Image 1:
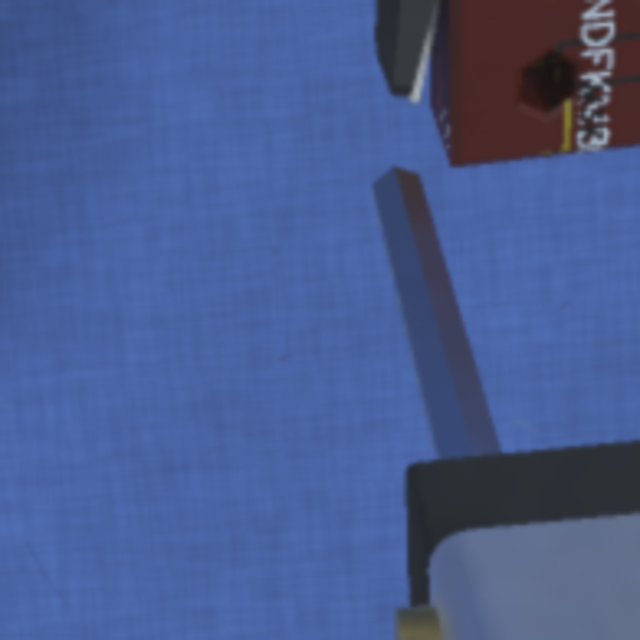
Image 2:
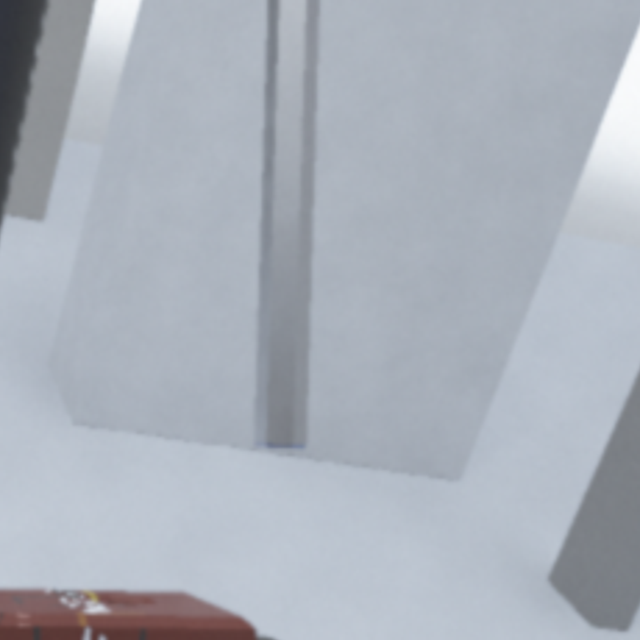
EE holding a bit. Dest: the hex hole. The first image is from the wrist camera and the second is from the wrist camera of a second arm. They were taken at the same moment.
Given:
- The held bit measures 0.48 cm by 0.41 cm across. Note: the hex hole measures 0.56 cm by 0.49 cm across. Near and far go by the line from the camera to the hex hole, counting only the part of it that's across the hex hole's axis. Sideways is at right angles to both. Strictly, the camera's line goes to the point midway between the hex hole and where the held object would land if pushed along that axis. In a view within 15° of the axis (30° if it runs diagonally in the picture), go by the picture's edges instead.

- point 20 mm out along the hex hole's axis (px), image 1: (590, 174)
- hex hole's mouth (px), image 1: (548, 86)
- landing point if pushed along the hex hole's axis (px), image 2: (275, 599)
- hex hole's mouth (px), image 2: (119, 599)
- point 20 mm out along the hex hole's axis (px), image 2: (127, 373)
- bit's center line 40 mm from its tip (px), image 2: (292, 20)
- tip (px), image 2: (280, 447)
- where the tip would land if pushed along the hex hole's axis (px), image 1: (380, 129)
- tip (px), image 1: (396, 190)
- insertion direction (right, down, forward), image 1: [0.01, -0.64, 0.76]
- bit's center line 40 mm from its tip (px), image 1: (459, 422)

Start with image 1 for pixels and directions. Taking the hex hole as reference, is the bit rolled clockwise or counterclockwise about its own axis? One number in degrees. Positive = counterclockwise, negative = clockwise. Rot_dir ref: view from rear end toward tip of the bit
+5

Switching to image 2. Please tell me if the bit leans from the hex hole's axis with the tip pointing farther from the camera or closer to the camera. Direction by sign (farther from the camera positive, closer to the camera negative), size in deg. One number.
0

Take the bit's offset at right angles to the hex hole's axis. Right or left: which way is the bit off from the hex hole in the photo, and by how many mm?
Right, 13.8 mm

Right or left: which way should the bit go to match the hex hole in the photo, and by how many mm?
Left, 13.8 mm
